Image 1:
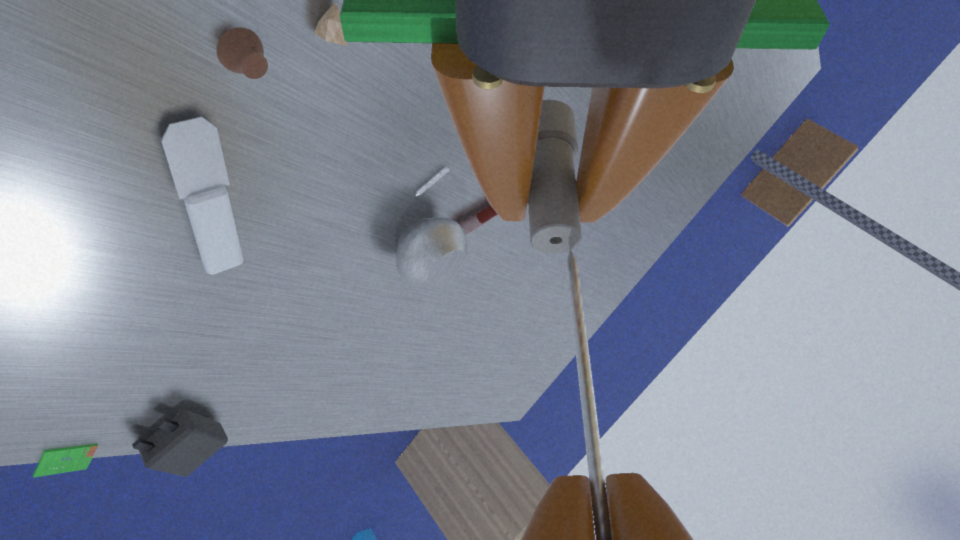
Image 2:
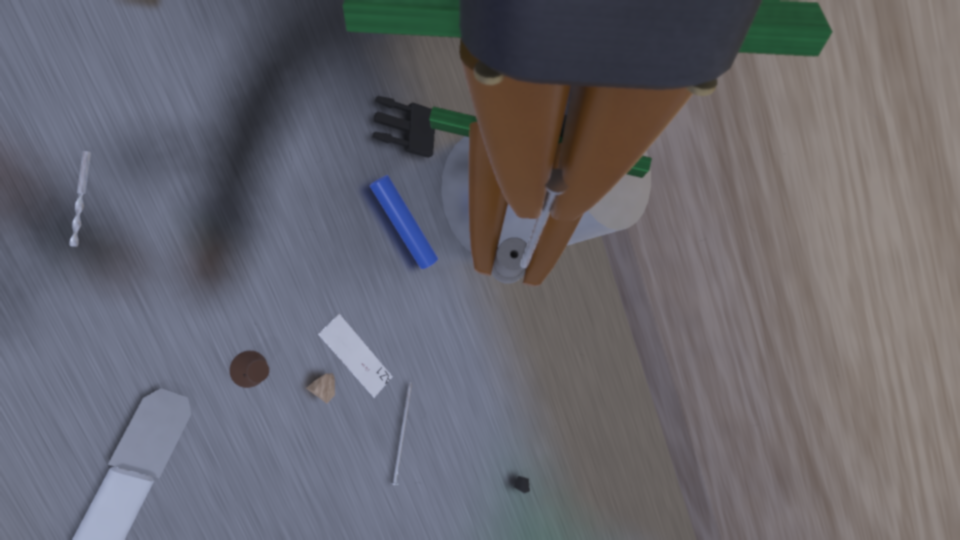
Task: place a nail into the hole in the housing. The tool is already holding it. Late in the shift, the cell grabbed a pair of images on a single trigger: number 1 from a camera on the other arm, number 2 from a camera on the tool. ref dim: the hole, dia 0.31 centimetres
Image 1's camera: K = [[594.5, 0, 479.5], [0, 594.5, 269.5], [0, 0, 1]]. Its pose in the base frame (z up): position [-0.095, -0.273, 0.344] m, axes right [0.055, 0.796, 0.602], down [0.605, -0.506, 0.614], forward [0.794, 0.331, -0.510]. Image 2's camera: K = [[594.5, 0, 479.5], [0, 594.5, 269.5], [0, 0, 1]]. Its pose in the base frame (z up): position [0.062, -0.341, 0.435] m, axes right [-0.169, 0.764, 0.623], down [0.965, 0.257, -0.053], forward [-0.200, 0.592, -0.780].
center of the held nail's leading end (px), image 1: (570, 250)
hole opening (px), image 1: (555, 240)
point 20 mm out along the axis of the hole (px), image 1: (561, 316)
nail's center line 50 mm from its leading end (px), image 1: (593, 446)
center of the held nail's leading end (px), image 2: (522, 267)
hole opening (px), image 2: (514, 254)
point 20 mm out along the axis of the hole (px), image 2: (518, 246)
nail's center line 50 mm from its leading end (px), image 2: (542, 218)
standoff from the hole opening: 0.2 mm
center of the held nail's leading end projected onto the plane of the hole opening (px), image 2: (522, 267)
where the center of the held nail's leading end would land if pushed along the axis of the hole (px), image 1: (570, 249)

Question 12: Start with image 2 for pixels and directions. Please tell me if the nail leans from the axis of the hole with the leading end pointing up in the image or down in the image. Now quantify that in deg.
down, 10°

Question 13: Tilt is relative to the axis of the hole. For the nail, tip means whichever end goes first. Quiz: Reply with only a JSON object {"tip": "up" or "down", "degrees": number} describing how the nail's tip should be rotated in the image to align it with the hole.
{"tip": "up", "degrees": 10}

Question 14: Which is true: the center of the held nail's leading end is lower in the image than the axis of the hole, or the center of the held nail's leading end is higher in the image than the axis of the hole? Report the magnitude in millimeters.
lower, 4.7 mm

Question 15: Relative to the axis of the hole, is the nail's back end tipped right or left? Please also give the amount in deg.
right, 1°

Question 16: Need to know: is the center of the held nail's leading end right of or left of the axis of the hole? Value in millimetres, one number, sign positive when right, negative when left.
2.9

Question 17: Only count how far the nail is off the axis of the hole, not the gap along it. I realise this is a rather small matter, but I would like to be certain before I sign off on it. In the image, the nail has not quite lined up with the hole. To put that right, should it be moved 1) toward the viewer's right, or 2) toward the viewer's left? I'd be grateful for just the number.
2
